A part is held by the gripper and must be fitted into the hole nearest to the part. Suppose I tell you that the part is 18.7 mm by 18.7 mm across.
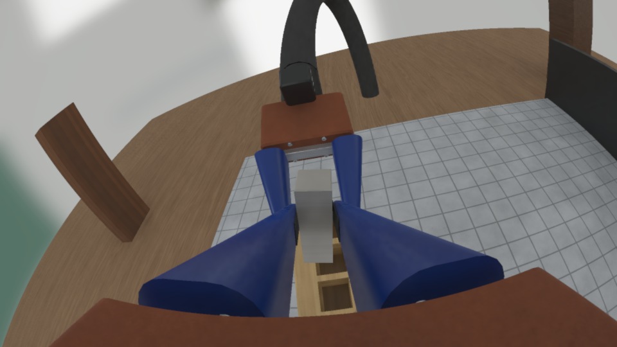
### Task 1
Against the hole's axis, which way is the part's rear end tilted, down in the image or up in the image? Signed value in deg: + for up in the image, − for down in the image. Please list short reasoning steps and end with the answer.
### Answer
Tip at (318, 252)
50 mm back along its center line: (314, 196)
If it were straight, that would be at (308, 227)
The difference has a component of 34.4 px up in the image
At about 1.76 px/mm, that's 34.4 / 1.76 = 19.5 mm
Its rear end leans asin(19.5 / 50) = 23° that way, so its tip points down in the image
Final answer: +23

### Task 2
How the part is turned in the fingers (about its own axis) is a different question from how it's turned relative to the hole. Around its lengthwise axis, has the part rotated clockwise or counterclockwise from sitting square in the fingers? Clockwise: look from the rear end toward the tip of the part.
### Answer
clockwise

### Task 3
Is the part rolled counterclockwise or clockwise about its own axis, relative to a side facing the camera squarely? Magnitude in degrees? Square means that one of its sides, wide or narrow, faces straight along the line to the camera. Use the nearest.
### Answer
clockwise, 5°

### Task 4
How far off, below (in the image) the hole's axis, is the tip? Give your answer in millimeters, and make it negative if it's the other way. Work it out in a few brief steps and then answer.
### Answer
Tip at (318, 252), hole at (330, 259)
Gap along the axis ≈ 25.7 mm
Pushed straight in, it lands at (322, 260)
Its miss has a component of 1.0 px down in the image
Scale that way ≈ 1.25 px/mm
Offset = 1.0 / 1.25 = 0.8 mm
Final answer: +0.8

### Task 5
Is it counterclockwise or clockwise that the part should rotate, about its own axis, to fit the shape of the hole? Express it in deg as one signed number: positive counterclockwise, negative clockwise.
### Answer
+6

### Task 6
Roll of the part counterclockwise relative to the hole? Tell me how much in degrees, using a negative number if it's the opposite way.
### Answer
-6

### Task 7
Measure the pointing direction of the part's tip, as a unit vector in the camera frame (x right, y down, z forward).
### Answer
[0.07, 0.81, 0.58]

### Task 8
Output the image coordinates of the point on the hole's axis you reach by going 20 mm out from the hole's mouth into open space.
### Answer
(328, 252)

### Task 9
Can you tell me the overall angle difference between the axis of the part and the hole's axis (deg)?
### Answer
23°
